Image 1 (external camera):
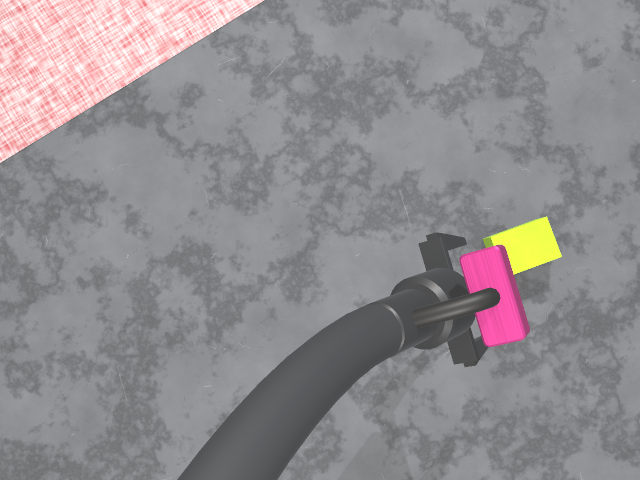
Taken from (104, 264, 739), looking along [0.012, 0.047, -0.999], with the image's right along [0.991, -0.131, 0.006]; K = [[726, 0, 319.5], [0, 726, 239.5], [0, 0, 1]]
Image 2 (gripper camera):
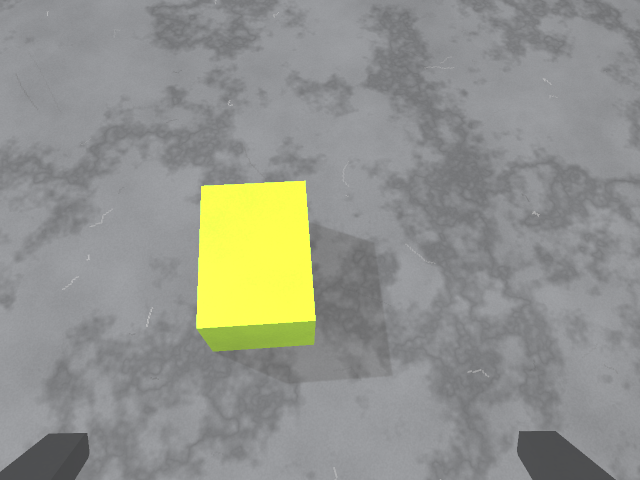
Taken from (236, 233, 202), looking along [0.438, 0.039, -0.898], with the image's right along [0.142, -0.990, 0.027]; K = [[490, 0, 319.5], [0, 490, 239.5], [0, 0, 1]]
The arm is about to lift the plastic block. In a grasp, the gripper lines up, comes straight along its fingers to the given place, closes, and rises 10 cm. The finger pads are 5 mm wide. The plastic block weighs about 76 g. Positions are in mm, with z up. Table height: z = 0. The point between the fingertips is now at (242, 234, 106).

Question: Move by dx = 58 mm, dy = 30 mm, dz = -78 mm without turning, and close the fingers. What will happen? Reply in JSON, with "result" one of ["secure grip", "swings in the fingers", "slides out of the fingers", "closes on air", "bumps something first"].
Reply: {"result": "secure grip"}
